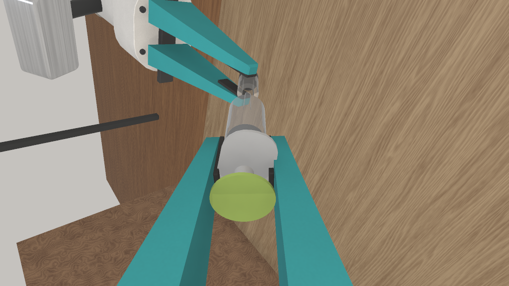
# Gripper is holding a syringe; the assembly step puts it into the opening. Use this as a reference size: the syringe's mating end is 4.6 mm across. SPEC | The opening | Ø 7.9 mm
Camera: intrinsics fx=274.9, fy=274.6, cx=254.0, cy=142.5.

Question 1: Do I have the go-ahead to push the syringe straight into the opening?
Yes. It's lined up and straight, so guide it straight in.
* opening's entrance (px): [247, 93]
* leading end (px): [247, 94]
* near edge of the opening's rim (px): [248, 87]
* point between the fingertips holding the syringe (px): [245, 142]
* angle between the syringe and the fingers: 0.0°
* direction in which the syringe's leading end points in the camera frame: [0.00, -0.57, 0.82]
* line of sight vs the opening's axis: 24.9°
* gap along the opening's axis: 1.5 mm
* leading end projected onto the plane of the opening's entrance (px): [247, 93]
